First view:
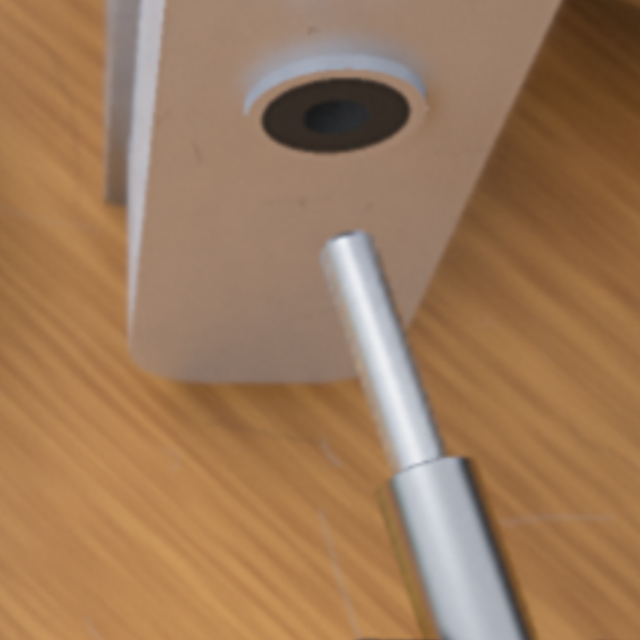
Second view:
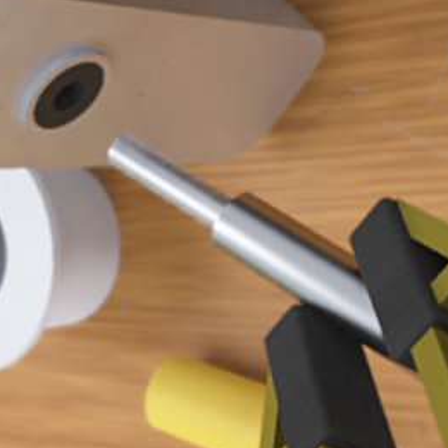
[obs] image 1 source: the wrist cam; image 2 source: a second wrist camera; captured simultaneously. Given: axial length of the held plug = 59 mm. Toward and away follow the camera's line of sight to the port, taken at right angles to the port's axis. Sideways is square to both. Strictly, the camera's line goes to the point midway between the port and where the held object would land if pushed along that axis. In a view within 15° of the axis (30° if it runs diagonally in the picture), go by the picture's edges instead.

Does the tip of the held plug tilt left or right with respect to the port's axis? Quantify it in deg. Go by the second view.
left, 12.9°
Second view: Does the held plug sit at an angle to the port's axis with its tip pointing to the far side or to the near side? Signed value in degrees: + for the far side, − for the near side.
+7.7
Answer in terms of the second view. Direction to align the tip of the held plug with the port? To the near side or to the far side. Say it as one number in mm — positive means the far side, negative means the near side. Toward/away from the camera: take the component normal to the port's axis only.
0
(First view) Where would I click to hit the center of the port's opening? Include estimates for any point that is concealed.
(335, 116)
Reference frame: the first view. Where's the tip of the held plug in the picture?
(344, 241)
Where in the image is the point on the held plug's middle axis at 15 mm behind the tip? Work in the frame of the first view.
(411, 437)
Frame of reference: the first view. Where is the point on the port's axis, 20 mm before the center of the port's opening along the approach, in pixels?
(346, 378)
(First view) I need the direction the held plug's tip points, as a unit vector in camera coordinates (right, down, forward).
[-0.24, -0.92, 0.30]
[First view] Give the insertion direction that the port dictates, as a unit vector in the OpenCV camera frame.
[0.01, -0.95, 0.30]
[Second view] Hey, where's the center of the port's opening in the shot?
(69, 95)
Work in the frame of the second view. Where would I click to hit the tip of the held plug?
(117, 147)
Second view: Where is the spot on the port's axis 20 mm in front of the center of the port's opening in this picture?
(170, 208)
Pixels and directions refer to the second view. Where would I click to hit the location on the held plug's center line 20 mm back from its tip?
(248, 230)
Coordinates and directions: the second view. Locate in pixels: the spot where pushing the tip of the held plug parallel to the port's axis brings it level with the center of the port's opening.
(69, 94)
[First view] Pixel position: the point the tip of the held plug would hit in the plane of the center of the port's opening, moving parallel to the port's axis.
(339, 115)
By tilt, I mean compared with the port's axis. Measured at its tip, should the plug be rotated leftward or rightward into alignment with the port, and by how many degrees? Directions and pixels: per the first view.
Rightward, 14.9°
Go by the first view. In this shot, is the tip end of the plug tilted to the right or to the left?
It's tilted to the left.
